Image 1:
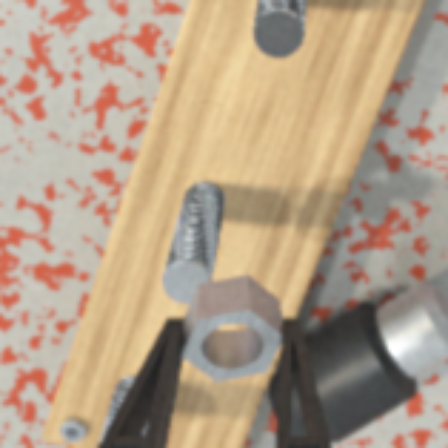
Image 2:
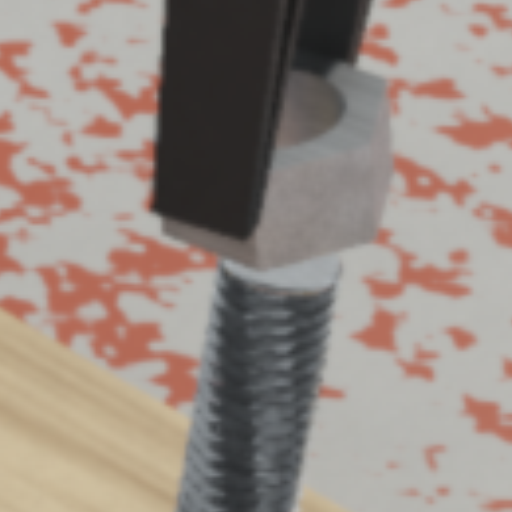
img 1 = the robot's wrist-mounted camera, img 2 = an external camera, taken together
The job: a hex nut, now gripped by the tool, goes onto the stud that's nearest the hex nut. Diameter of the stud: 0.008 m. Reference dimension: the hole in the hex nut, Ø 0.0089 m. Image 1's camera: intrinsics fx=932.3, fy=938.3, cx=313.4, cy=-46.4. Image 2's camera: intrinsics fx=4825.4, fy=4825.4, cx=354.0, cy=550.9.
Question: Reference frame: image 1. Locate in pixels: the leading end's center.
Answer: [232, 309]
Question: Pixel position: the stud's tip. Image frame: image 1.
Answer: [186, 283]
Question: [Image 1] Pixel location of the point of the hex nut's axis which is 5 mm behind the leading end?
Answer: [232, 336]
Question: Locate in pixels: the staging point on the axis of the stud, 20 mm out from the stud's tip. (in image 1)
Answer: [167, 371]
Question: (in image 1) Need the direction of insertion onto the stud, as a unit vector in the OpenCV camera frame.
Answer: [0.00, -0.25, 0.97]
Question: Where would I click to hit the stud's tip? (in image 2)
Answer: [281, 255]
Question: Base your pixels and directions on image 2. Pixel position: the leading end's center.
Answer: [279, 207]
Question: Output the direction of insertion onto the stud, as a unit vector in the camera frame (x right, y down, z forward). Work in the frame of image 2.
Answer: [-0.16, 0.81, 0.57]
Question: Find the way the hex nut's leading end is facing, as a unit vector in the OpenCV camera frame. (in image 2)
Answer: [0.06, 0.80, 0.60]
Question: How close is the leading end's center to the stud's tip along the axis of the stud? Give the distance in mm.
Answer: 8 mm
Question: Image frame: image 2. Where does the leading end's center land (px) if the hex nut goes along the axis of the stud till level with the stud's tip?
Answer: [259, 321]
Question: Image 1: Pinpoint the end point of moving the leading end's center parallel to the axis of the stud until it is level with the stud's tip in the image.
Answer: [236, 276]
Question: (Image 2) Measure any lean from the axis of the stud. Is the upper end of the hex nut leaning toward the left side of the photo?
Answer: Yes
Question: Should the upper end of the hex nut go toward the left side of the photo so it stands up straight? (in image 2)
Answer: No
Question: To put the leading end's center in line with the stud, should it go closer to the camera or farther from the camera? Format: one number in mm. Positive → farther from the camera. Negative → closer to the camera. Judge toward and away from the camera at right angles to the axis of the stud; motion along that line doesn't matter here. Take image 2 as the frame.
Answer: 8
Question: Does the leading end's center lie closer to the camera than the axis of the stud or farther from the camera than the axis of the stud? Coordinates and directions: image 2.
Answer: Closer
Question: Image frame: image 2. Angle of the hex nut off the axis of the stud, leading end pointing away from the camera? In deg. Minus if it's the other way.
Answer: 2
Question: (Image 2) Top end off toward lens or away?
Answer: toward
